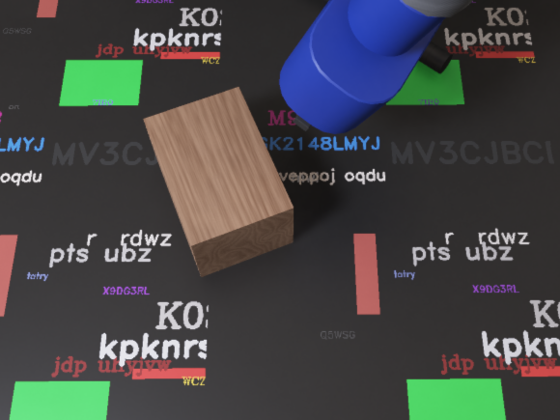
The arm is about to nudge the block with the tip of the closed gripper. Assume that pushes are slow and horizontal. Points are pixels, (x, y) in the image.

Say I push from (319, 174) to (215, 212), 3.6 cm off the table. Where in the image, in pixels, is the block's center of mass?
(220, 182)

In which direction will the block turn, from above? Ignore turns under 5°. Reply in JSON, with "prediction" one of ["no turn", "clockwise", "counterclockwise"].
{"prediction": "clockwise"}
